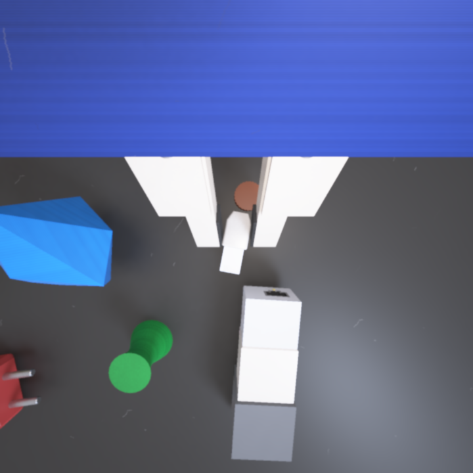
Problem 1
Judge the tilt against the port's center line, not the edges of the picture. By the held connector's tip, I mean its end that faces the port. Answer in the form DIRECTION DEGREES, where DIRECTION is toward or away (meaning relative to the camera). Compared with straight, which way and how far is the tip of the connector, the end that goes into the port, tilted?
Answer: toward 8

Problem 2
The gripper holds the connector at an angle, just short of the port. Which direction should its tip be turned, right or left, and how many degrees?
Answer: Right, 6 degrees

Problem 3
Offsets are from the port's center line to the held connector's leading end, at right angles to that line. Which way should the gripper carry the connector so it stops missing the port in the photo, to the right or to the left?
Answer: It should carry it to the right.

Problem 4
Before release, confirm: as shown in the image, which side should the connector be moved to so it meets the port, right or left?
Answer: Right
